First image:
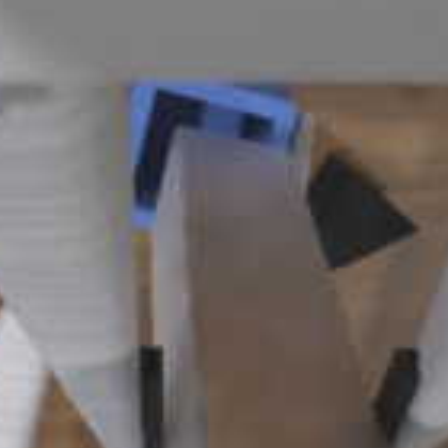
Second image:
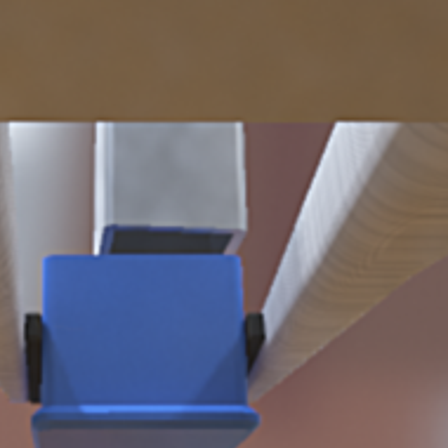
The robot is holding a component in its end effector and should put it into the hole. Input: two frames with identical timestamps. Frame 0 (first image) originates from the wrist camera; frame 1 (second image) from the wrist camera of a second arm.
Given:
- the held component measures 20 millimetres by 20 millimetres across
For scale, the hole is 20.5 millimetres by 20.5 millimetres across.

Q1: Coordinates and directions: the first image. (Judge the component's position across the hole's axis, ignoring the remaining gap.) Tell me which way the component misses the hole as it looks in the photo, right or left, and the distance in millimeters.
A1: Right, 3 millimeters
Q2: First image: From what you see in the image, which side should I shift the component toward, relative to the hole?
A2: The left
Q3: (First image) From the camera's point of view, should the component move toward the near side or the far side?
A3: Toward the near side.
